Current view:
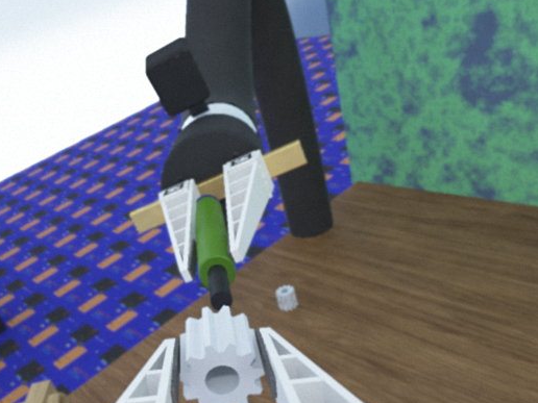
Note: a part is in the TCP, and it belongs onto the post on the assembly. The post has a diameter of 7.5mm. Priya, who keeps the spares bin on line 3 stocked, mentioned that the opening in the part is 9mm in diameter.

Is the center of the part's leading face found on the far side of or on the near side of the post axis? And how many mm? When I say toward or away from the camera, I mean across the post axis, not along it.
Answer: 1.3 mm to the near side
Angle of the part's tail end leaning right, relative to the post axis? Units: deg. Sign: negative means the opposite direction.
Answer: 0
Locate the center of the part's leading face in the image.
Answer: [217, 338]
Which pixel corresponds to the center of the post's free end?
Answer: [221, 301]
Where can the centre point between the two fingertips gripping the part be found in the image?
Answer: [218, 341]
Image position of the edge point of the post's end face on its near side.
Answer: [220, 291]
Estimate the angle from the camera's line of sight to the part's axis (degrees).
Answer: 29
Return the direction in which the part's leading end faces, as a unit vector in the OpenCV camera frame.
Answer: [-0.04, -0.42, 0.90]
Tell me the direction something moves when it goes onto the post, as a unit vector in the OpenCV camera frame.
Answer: [-0.04, -0.42, 0.90]
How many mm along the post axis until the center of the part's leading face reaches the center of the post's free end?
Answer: 27.8 mm
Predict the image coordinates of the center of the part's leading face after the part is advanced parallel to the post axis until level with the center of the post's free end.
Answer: [212, 299]
